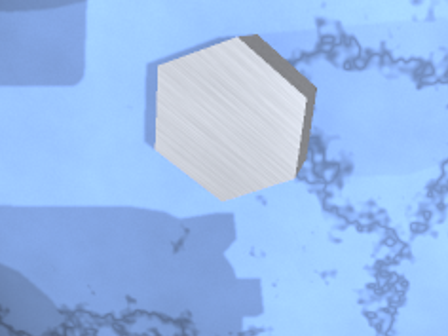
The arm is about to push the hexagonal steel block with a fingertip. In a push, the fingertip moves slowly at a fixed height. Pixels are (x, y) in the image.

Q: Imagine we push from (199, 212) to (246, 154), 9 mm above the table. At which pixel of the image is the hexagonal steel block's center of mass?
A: (239, 117)

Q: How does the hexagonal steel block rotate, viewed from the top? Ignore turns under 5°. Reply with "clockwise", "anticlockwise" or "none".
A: anticlockwise
